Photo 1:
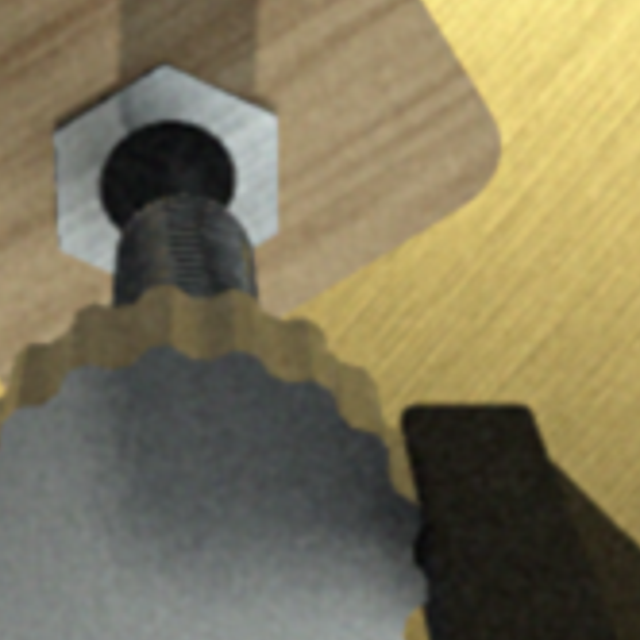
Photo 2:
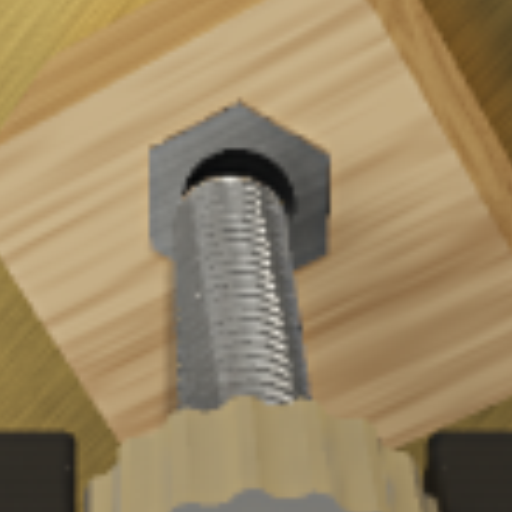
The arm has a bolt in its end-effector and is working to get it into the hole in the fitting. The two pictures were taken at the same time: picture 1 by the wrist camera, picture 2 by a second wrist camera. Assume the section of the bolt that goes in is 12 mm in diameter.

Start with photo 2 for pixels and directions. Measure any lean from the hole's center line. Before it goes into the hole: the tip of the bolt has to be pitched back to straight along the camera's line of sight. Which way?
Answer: Away from the lens

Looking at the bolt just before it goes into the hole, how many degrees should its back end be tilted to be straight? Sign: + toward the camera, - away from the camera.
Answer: +7.2°

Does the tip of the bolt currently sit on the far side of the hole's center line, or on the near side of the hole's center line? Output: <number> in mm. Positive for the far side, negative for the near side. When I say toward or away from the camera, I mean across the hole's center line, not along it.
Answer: -1.8

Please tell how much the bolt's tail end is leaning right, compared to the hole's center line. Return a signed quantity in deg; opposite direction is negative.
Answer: +9.9

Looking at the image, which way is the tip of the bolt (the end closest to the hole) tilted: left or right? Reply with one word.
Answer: left

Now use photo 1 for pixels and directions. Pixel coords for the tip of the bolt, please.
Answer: (185, 260)

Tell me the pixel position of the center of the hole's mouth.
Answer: (167, 184)

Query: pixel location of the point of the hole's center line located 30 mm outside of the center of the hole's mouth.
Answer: (221, 350)

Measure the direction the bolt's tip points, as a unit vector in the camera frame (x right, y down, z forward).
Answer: [0.00, -0.22, 0.97]

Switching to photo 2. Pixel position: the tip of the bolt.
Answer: (229, 223)

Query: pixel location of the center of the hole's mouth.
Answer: (238, 202)

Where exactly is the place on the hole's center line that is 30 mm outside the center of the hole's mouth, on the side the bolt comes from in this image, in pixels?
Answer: (208, 315)

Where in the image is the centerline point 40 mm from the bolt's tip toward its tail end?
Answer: (250, 468)

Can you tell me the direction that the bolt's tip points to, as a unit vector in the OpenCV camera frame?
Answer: [0.00, -0.49, 0.87]

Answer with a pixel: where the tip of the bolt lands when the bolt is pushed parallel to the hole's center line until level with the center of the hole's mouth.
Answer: (239, 186)

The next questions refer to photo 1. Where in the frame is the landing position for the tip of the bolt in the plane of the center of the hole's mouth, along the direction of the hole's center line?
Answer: (167, 203)
